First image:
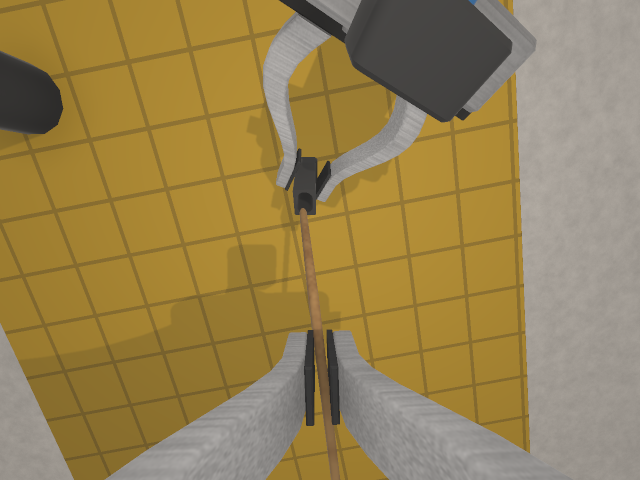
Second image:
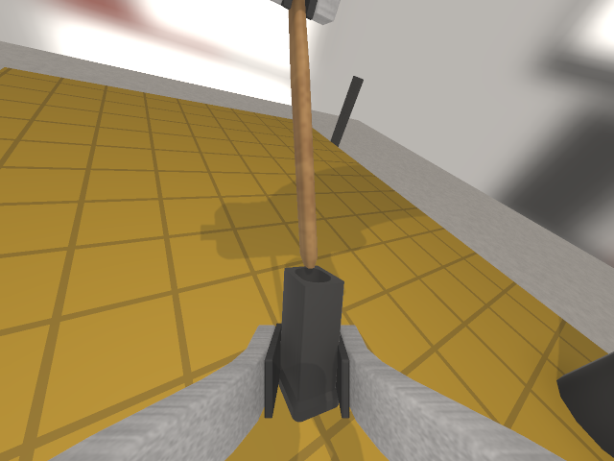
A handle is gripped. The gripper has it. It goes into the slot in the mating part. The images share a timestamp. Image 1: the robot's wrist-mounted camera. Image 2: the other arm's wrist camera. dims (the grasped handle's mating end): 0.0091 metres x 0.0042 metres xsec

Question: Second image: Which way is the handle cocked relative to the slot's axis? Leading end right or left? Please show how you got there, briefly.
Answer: Leading end at (309, 266)
50 mm back along its center line: (301, 115)
If it were straight, that would be at (318, 117)
The difference has a component of 16.5 px left
At about 3.09 px/mm, that's 16.5 / 3.09 = 5.3 mm
Its rear end leans asin(5.3 / 50) = 6° that way, so its leading end points right
Final answer: Right

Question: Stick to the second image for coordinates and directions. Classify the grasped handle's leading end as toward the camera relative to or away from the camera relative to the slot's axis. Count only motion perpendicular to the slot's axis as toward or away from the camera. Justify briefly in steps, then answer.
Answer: The second image: leading end at (309, 266), slot at (312, 274)
The first image: leading end at (302, 211), slot at (304, 202)
Let g be the gap along the axis, d the offset away from the second image's camera, and s the offset to the right in the second image
s ≈ -1.3 mm
In the second image it looks 2.8 mm out along the axis: 0.95 g + 0.31 d = 2.8
In the first image it looks 5.3 mm out along the axis: 0.56 g + 0.76 d - 0.32 s = 5.3
Solving: g = 1.1 mm, d = 5.6 mm
Final answer: Away

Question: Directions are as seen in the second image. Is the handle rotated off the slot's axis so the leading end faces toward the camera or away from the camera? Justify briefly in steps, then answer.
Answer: If it were straight, the handle would be seen about 74° from end-on
It's seen about 72° from end-on
Its rear end leans 74 - 72 = 2° toward the camera, so its leading end points away from the camera
Final answer: Away

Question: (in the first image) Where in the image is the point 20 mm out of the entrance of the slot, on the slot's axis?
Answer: (303, 223)

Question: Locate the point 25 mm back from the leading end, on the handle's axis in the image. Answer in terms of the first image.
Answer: (306, 239)

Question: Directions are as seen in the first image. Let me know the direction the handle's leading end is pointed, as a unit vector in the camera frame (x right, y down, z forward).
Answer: [-0.13, -0.70, 0.70]

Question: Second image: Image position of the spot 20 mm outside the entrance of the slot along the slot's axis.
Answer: (316, 213)

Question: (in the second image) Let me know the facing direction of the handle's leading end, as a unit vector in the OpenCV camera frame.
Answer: [0.05, 0.99, 0.15]

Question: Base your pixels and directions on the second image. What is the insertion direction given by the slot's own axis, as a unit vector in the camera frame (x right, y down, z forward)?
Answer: [-0.06, 0.99, 0.12]

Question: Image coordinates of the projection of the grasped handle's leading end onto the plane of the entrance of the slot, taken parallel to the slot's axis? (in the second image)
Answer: (308, 269)

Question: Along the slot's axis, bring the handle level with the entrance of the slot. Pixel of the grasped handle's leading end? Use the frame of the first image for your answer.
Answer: (302, 210)
